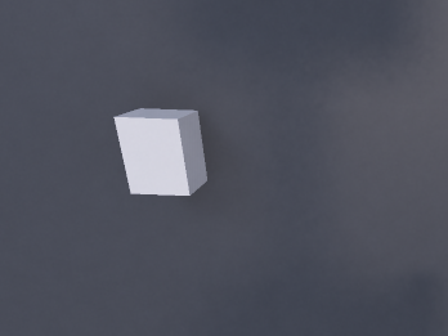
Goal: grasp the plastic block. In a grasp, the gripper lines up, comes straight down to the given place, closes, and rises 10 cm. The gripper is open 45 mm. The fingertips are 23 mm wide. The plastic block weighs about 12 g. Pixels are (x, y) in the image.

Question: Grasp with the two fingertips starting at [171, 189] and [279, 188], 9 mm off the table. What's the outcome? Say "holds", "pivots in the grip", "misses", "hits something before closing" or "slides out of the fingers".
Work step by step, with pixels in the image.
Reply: Way in: a finger hits the plastic block at [145, 171].
Answer: hits something before closing
